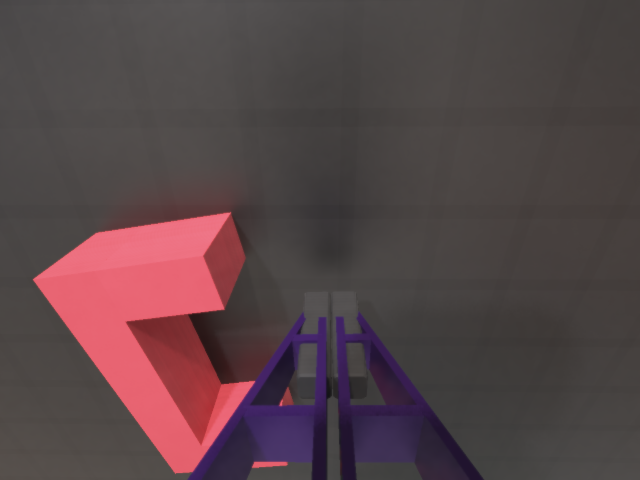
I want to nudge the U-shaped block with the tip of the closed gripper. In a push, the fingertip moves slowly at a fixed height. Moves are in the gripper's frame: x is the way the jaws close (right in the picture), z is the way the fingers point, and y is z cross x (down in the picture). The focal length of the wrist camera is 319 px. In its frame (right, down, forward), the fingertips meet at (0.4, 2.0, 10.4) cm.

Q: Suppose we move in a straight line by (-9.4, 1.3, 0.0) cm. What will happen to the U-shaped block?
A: It slides, and turns counterclockwise by about 45° (seen from above).
